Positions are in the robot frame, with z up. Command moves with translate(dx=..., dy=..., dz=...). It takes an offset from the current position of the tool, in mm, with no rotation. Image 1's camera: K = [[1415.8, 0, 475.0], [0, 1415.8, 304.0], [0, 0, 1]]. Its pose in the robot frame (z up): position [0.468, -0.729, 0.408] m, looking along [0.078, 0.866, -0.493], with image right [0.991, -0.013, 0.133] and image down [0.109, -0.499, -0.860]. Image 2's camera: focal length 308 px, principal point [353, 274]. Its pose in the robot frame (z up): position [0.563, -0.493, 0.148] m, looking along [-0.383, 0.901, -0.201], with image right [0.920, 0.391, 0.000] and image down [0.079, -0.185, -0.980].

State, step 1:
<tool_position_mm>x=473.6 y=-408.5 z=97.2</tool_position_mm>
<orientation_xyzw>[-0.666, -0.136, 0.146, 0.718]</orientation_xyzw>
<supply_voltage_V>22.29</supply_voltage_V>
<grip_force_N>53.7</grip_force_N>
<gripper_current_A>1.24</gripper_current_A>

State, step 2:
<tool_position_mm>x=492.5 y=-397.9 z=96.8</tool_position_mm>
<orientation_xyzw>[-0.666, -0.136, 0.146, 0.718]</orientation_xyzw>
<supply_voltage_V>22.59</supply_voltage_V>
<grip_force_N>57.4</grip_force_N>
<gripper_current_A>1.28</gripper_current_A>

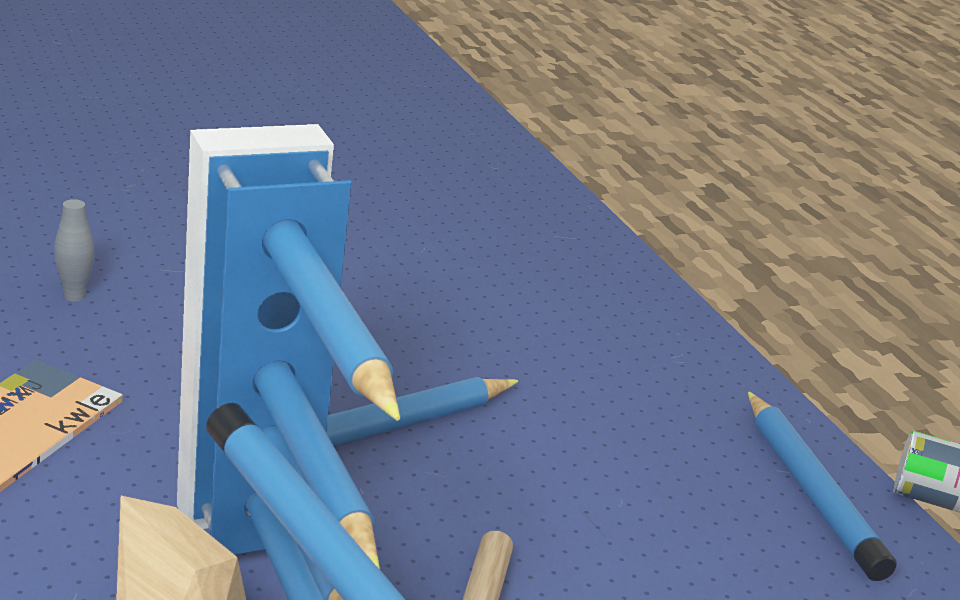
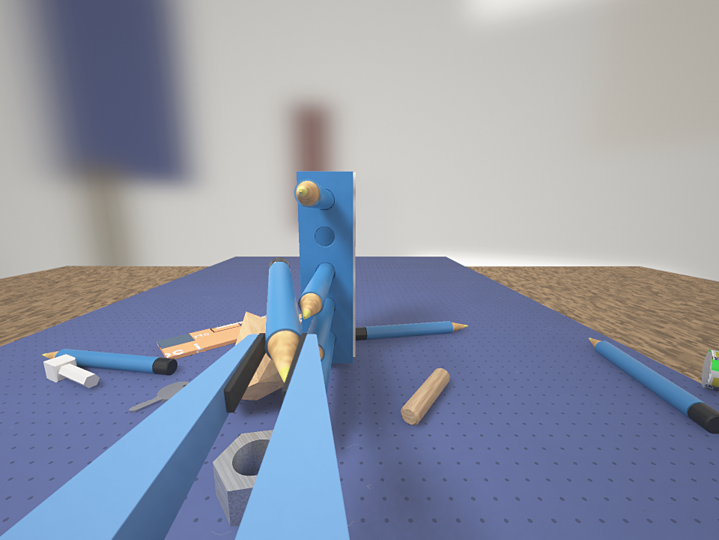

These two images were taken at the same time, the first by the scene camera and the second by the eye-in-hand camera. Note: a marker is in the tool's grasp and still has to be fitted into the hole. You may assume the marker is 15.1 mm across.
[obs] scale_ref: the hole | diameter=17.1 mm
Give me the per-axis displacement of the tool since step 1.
x=18.9 y=10.6 z=-0.4
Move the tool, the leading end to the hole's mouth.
translate(dx=14.2, dy=46.5, dz=19.3)
